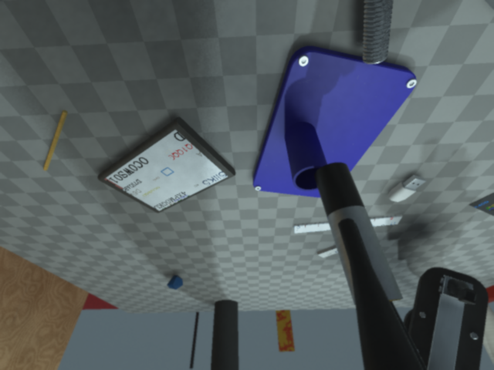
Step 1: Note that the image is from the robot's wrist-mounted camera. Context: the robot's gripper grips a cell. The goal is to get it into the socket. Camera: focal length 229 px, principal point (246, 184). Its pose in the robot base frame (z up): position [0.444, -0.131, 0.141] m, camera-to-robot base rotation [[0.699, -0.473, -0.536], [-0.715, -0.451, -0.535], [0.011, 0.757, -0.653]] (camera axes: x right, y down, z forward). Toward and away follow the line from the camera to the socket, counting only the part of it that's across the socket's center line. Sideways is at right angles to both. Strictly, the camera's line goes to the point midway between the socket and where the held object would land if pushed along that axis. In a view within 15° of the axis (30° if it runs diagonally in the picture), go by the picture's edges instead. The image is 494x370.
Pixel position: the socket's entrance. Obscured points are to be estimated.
(311, 179)
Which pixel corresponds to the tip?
(330, 171)
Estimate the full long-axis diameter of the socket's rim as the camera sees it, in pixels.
34 px
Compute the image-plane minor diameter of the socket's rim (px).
21 px
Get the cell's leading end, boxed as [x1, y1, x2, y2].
[313, 161, 347, 180]
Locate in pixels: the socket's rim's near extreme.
(308, 168)
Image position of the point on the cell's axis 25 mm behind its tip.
(345, 212)
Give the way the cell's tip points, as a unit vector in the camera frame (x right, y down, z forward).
[-0.11, -0.84, 0.53]
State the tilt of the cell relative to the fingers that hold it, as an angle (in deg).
10°
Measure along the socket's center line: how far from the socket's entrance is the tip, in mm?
2.2 mm
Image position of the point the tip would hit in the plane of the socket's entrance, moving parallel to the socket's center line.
(329, 168)
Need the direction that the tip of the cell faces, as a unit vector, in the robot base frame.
[0.04, 0.17, -0.98]
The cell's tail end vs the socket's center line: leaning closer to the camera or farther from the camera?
Farther
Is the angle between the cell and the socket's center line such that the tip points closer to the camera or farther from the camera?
Closer
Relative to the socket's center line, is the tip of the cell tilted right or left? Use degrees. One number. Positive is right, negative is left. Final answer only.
-1
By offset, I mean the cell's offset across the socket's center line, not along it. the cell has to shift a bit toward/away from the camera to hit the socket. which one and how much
away, 4.4 mm
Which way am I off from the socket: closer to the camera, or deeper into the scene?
Closer to the camera.
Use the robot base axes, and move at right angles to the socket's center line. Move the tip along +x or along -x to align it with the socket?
-x
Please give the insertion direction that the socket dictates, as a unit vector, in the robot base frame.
[0.00, 0.00, -1.00]
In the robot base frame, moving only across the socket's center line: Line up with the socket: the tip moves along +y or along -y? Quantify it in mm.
-y, 0.1 mm
